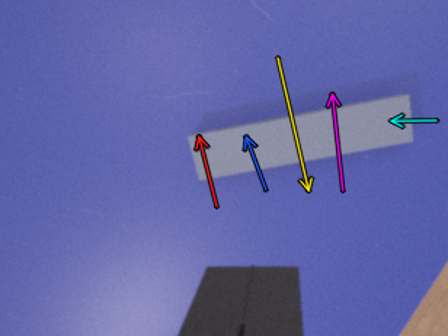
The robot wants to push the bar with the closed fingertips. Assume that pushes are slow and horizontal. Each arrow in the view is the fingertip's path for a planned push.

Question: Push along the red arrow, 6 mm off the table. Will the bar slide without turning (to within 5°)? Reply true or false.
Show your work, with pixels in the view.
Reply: The push goes from [216, 207] to [199, 136].
In the view, it goes mostly up.
The center of mass is at [300, 137].
The push's line passes left of the center of mass.
Pushing up, left of the center of mass, turns it clockwise.
Answer: false
